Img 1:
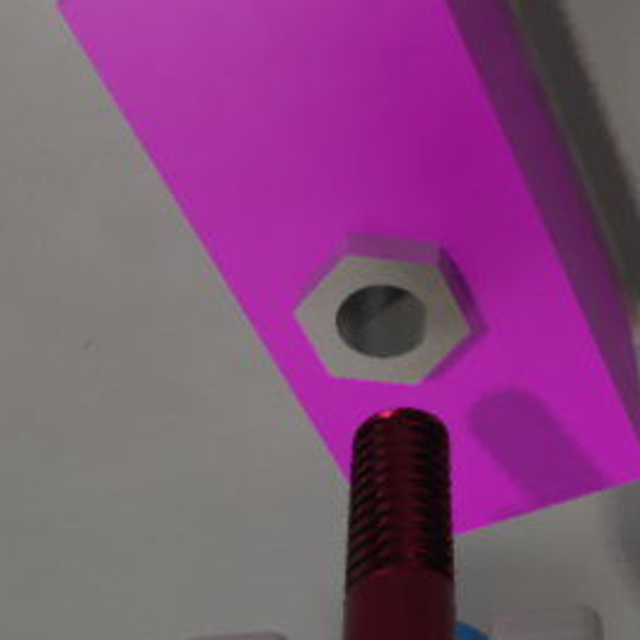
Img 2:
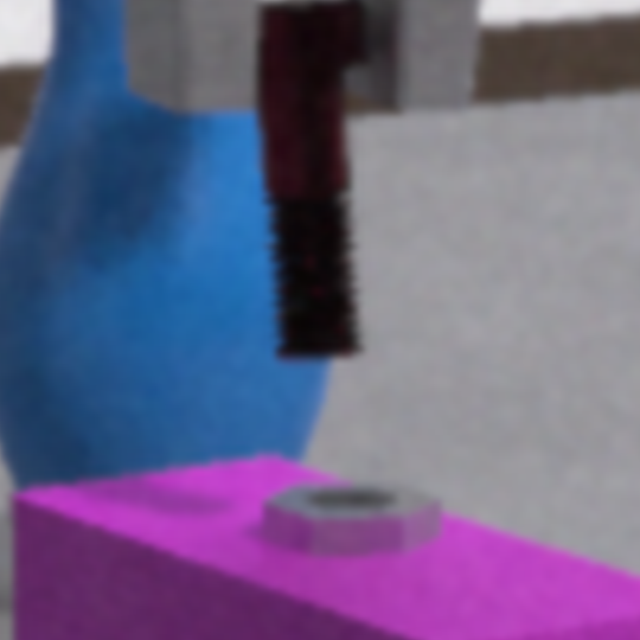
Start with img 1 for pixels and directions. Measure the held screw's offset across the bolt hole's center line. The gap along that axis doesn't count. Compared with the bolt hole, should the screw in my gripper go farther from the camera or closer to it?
It should go closer to the camera.
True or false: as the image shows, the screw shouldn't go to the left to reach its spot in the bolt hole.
False
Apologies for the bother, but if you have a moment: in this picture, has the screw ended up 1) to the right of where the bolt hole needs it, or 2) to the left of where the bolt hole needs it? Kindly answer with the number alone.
1
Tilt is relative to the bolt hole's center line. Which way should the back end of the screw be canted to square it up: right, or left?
It should be canted left.
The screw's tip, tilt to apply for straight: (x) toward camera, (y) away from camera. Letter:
y
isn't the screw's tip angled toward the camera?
yes
